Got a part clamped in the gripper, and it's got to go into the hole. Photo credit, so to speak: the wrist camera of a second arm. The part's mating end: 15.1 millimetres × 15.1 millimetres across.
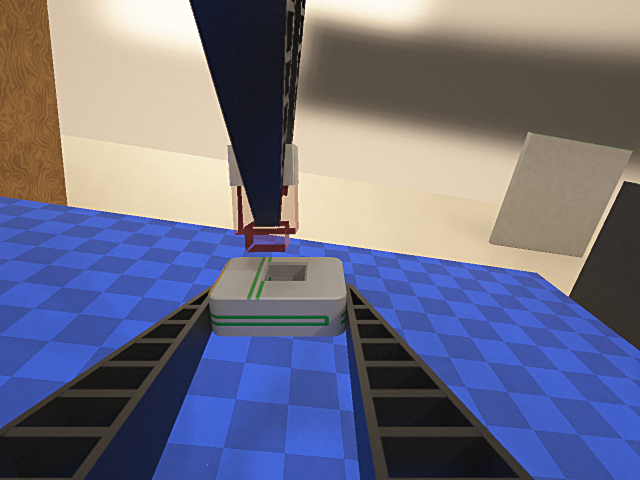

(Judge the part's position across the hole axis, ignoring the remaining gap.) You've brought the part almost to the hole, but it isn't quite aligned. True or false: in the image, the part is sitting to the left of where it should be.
True
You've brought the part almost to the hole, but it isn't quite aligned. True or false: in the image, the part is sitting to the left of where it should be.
True
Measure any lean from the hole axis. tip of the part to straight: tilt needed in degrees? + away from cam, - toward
+9°
